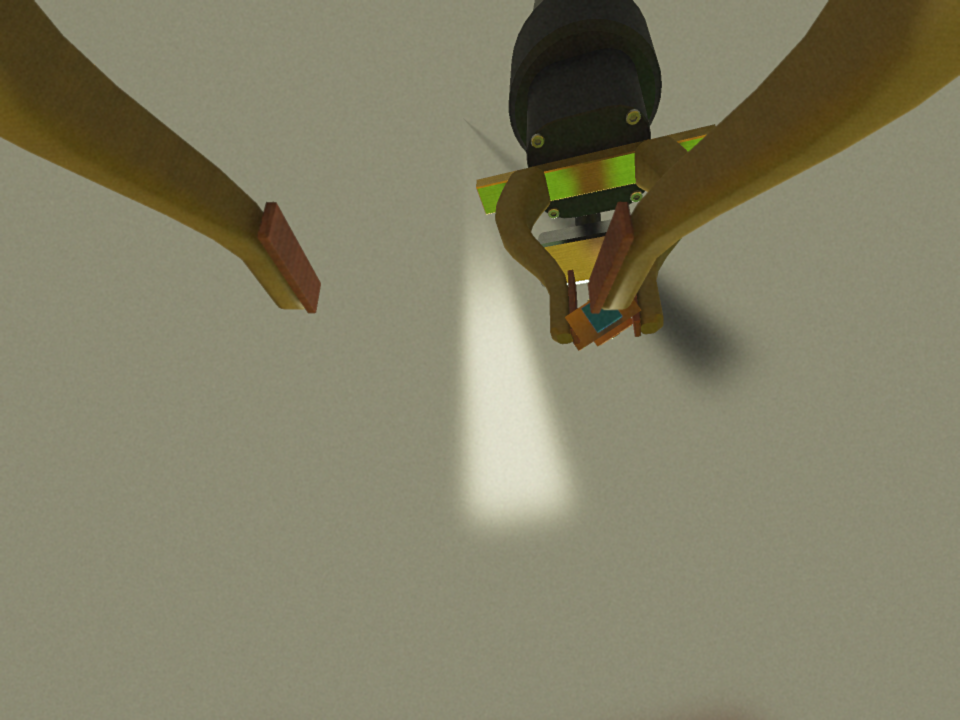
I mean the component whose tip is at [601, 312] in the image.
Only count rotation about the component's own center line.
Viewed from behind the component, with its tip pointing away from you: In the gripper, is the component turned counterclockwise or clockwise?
Clockwise
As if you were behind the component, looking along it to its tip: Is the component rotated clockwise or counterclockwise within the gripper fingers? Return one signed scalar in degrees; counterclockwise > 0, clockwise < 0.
-27.0
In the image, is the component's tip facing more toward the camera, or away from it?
Toward
